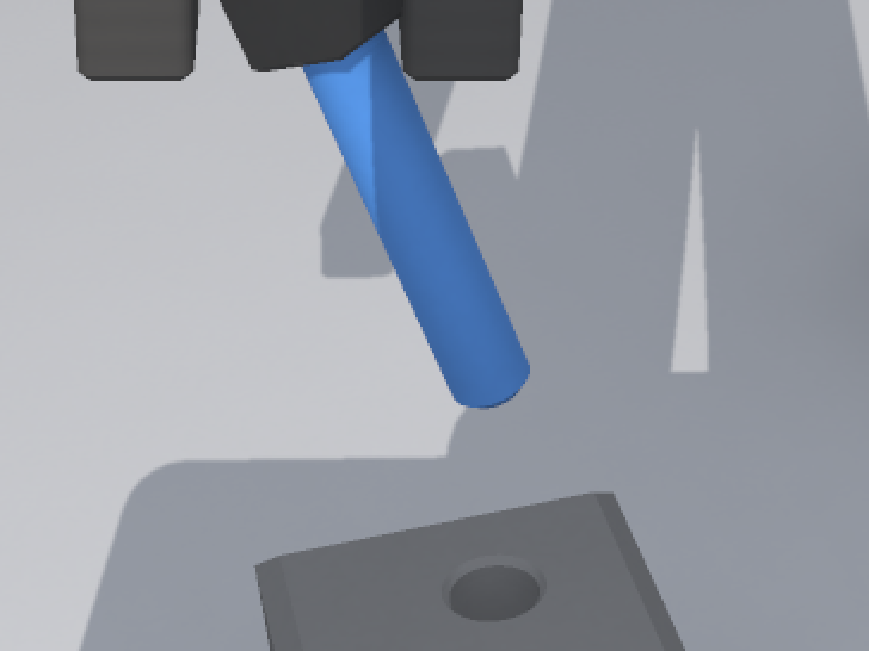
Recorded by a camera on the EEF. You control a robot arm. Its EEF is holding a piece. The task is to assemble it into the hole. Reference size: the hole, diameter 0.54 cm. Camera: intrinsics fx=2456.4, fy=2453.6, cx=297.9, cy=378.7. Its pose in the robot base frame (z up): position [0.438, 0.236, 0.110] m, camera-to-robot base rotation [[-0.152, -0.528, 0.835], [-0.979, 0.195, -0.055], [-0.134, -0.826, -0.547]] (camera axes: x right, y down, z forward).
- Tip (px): [495, 390]
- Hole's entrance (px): [493, 587]
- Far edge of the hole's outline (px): [490, 560]
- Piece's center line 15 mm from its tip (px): [404, 187]
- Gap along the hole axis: 10.1 mm
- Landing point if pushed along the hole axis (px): [509, 525]
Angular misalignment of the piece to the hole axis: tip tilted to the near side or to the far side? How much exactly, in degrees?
1° to the far side
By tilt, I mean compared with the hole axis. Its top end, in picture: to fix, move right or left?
right
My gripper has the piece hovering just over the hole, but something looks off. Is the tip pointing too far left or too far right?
Too far right.
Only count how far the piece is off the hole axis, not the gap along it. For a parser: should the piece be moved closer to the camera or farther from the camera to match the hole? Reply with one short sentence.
It should be moved closer to the camera.
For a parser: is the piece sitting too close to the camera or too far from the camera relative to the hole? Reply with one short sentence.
It is too far from the camera.
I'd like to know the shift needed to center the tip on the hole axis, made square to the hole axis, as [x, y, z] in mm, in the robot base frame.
[-5.7, 2.3, 0.0]
